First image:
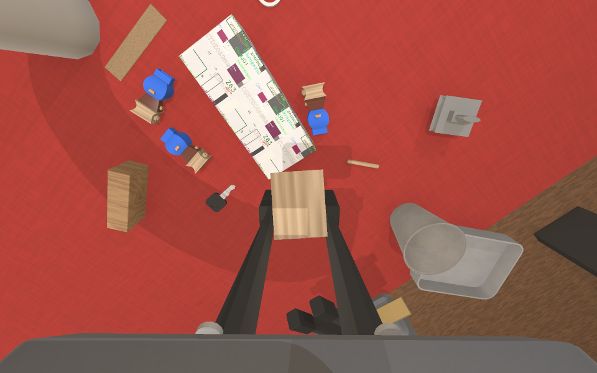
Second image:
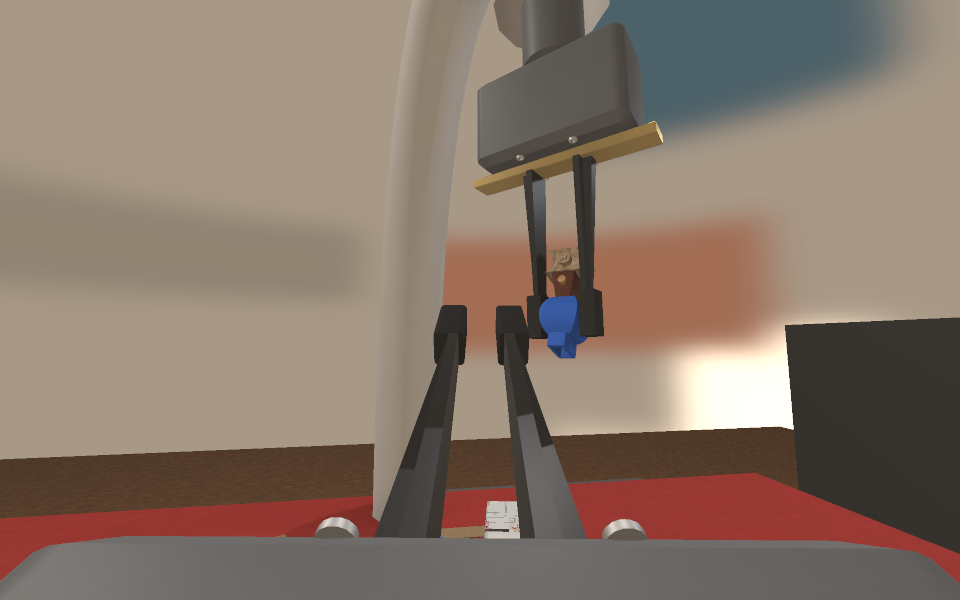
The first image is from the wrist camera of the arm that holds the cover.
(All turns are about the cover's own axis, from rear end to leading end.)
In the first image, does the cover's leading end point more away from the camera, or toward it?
Away
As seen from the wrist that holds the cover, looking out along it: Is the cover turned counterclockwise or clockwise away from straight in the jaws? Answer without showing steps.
Counterclockwise
